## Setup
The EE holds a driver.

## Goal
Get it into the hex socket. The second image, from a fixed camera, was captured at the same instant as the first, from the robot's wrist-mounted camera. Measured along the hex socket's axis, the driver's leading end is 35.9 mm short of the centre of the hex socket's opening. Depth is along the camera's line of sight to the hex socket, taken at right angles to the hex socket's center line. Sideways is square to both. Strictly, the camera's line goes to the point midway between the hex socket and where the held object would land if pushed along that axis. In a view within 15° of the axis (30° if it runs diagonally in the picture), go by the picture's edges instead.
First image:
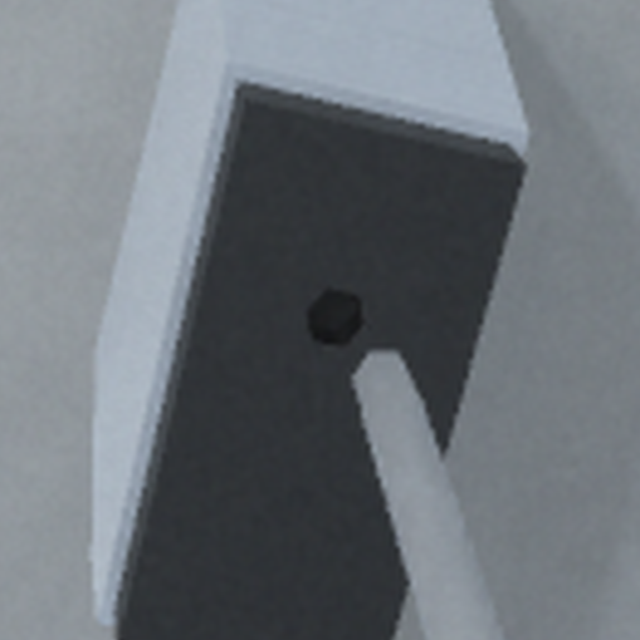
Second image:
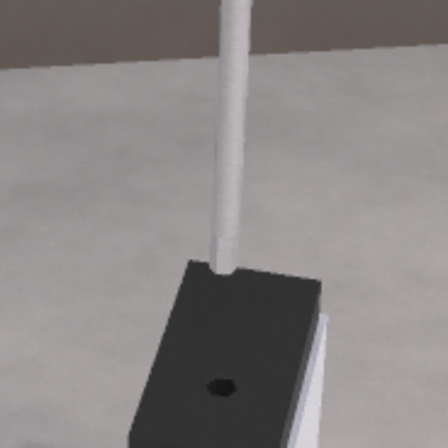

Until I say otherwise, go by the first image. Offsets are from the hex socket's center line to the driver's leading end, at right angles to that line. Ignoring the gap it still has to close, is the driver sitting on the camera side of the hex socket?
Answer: Yes

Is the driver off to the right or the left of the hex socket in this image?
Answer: The right

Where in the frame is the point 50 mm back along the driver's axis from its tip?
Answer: (441, 563)

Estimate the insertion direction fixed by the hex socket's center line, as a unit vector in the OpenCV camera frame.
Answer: [-0.07, -0.46, 0.88]

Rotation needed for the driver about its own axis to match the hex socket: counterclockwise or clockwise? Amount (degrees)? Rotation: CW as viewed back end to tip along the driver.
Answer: Clockwise, 12°

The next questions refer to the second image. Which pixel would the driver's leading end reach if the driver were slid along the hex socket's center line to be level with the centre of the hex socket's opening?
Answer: (218, 397)

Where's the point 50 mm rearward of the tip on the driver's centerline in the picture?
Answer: (233, 66)

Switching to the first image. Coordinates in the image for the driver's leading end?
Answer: (381, 376)

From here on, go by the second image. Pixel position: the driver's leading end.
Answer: (223, 268)

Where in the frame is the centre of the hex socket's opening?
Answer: (221, 386)

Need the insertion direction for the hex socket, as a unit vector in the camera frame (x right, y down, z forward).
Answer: [0.02, 0.87, 0.49]

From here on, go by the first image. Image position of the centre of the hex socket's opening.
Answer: (336, 319)

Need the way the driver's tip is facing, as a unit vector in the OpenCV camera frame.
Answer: [-0.06, -0.50, 0.86]

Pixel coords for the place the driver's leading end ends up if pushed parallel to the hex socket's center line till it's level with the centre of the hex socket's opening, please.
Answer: (344, 288)

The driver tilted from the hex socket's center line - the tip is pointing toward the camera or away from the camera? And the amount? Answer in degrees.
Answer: Toward, 2°

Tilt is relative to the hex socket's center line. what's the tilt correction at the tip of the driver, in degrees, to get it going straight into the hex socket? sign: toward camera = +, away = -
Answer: -2°

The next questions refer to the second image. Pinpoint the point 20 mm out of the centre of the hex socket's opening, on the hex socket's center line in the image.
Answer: (224, 316)

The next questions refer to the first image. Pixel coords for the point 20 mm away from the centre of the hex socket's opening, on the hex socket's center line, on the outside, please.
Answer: (355, 368)

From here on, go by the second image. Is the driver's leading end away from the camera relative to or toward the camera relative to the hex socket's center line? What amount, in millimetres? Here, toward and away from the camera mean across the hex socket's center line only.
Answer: Toward, 3.6 mm

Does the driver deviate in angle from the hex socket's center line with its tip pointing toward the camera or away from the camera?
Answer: Toward
